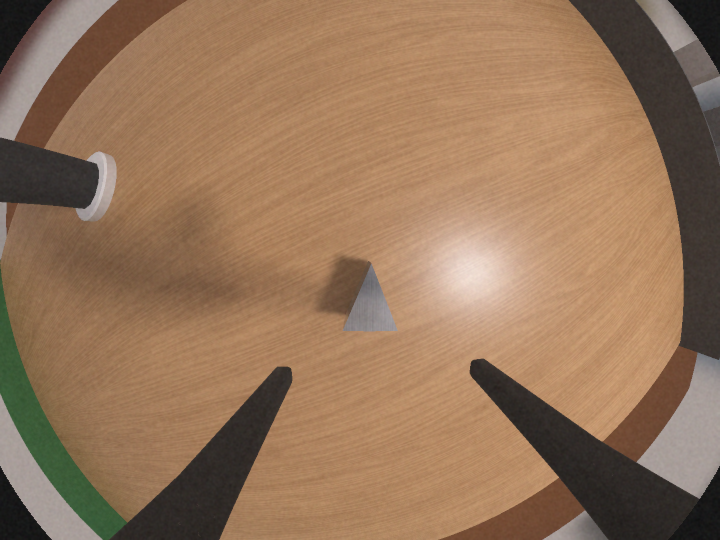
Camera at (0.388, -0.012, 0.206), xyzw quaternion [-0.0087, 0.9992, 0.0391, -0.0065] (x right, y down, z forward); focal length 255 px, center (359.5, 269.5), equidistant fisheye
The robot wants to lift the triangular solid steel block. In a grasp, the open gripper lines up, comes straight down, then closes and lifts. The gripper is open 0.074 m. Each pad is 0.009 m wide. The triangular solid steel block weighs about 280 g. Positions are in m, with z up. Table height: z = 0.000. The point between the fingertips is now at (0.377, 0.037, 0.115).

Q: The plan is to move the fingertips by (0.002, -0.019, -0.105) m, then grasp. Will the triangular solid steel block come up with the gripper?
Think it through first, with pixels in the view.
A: Open fingertips: (321, 289) and (415, 288)
Their height above the table: 0.010 m
Way in: clear.
The fingers overlap it by 0.033 m from their tips.
Width at the pads: 0.019 m
Once gripped, the pads press on it about 20° from head-on.
Weight: about 280 g
Center of mass: (369, 302), 0.008 m horizontally from the middle of where it's gripped
The pads can hold that.
Answer: Yes.
